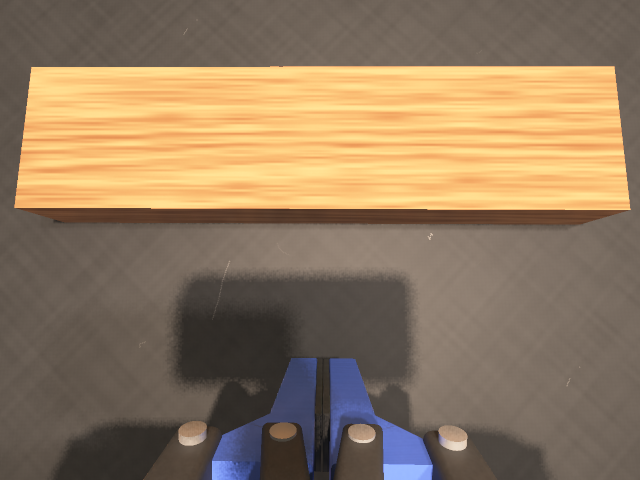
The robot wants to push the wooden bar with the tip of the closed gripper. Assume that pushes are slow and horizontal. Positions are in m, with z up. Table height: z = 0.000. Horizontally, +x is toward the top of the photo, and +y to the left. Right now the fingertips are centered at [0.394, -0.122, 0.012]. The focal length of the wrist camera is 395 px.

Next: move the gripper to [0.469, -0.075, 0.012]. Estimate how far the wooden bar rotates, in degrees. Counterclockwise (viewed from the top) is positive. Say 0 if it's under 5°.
-24
